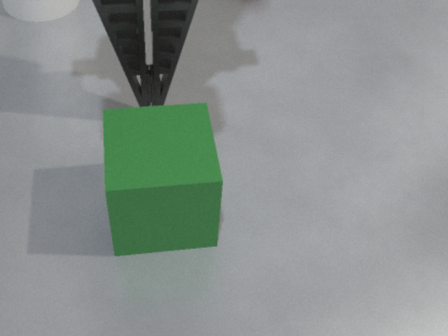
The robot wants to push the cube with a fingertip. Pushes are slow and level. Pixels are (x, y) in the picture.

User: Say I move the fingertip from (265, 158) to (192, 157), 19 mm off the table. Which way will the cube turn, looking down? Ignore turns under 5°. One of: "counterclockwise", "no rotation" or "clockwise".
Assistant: counterclockwise
